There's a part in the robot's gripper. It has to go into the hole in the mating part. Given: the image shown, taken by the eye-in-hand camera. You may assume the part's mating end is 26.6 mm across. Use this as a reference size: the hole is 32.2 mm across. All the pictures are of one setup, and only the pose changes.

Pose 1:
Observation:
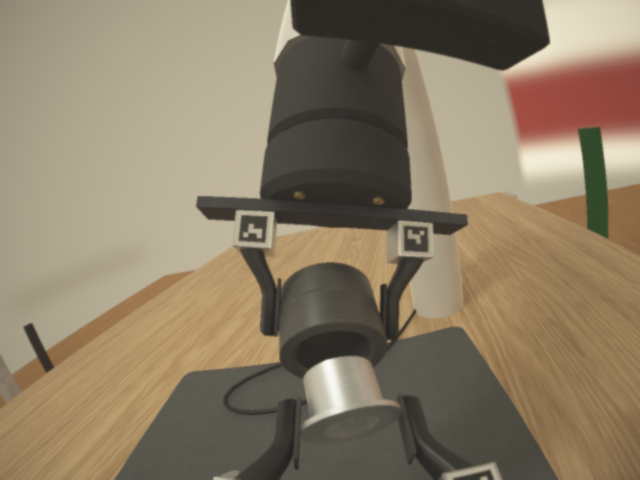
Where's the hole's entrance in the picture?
(333, 356)

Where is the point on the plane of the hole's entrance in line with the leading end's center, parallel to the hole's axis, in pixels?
(334, 347)

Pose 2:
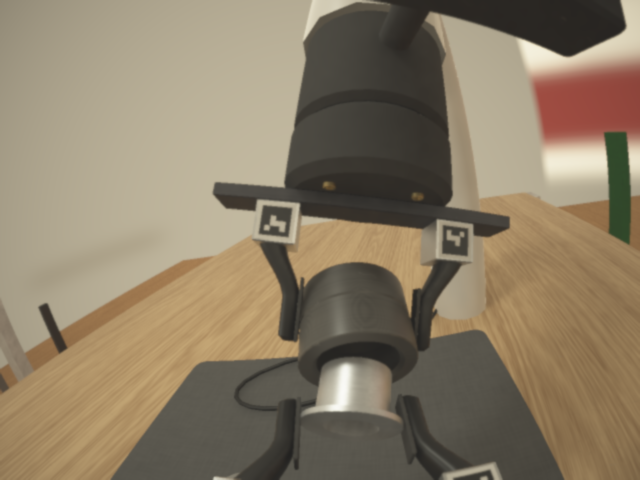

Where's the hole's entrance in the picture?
(358, 367)

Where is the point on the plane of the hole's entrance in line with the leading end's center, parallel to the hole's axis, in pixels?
(355, 369)
